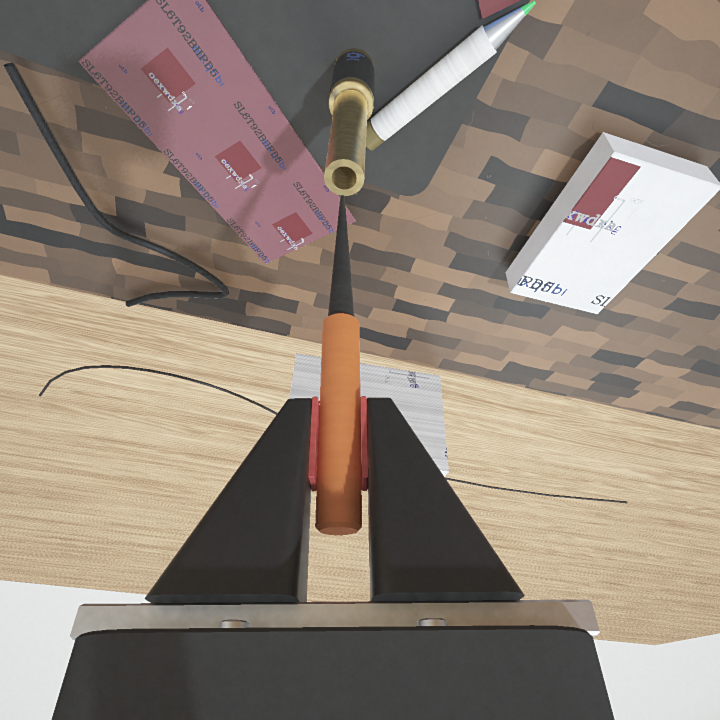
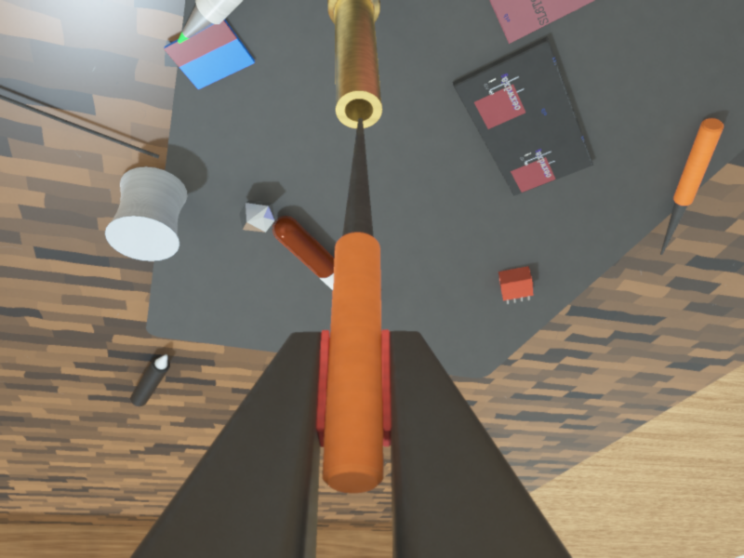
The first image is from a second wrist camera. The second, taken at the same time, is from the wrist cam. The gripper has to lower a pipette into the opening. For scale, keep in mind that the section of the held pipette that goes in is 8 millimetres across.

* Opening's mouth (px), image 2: (358, 110)
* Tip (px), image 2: (360, 120)
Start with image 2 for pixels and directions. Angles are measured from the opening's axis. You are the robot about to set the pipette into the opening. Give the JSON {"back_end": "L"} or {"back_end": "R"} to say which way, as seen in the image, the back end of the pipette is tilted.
{"back_end": "L"}
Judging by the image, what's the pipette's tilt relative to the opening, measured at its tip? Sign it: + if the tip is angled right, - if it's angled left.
2°
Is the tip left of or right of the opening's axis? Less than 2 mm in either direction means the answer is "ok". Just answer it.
ok
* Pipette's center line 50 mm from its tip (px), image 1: (341, 310)
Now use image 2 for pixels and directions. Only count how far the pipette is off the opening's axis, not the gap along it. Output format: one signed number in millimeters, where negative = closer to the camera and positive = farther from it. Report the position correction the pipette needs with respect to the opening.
2
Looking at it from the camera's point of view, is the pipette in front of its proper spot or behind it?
front
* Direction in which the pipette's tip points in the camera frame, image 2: [-0.01, -0.74, 0.67]
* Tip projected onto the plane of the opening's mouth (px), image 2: (359, 103)
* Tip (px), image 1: (342, 196)
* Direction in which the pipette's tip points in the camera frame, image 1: [-0.01, -0.85, 0.52]
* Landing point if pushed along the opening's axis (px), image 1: (343, 184)
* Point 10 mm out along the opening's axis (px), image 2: (360, 131)
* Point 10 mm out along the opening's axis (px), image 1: (342, 194)
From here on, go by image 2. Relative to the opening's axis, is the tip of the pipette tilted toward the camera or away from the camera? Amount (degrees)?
Away, 7°
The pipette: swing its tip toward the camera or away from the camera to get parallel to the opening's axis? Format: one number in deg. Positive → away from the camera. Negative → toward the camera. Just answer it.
-7
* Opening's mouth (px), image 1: (344, 178)
